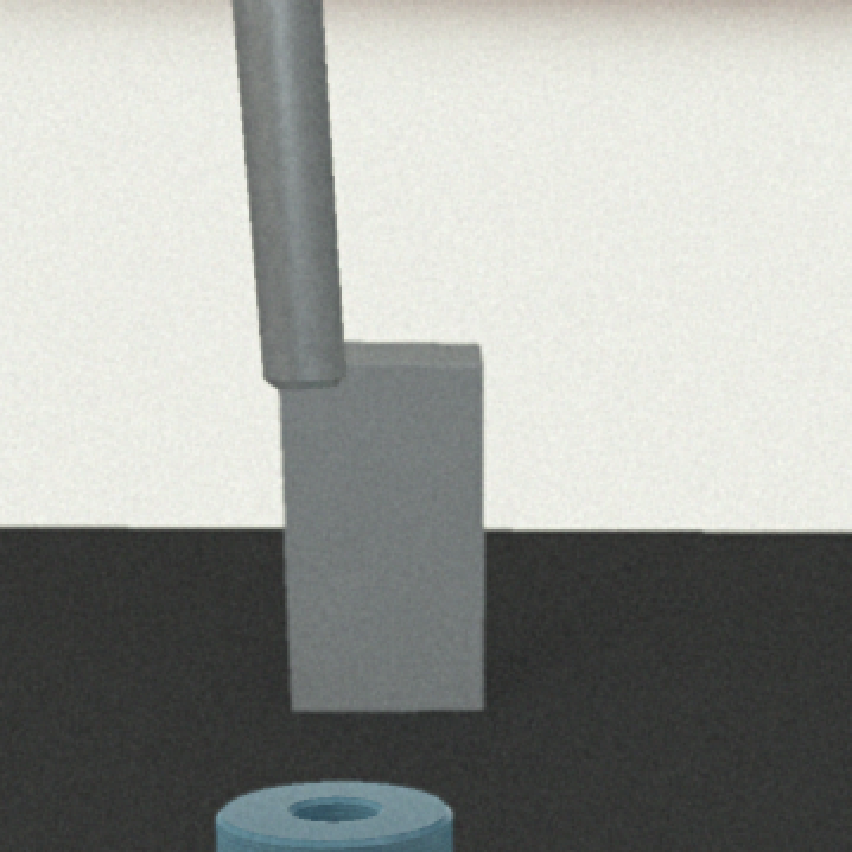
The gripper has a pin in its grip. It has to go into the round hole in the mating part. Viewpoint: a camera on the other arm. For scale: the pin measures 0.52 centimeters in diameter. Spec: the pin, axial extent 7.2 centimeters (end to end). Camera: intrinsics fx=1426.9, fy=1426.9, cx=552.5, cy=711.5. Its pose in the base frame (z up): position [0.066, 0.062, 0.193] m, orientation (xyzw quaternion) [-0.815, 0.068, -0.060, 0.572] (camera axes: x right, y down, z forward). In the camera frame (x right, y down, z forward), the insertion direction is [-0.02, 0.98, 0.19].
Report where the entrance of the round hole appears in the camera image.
(335, 808)
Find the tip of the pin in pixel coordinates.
(305, 386)
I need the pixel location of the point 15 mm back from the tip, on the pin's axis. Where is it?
(286, 127)
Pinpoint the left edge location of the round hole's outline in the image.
(293, 809)
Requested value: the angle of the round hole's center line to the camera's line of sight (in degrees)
75°
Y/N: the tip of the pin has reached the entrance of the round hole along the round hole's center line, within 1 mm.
no
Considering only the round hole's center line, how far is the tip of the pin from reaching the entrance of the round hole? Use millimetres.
27.1 mm
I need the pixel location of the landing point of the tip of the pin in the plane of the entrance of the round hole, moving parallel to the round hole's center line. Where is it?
(309, 806)
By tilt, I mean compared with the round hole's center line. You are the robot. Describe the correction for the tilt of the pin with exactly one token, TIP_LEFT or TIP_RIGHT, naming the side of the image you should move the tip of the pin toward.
TIP_LEFT
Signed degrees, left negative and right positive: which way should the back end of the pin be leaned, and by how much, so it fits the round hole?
+4°
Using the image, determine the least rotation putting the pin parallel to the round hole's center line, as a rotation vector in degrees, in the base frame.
[-7, 4, 0]
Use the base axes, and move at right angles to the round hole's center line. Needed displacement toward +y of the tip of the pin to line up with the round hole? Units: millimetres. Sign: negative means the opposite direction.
-0.9
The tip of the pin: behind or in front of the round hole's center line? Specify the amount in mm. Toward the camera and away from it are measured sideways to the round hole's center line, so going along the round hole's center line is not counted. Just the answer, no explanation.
behind, 0.8 mm
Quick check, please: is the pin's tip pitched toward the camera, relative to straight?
No
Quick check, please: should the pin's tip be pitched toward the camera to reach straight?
Yes
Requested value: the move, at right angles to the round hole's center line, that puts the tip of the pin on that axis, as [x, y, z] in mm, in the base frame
[1.7, -0.9, 0.1]
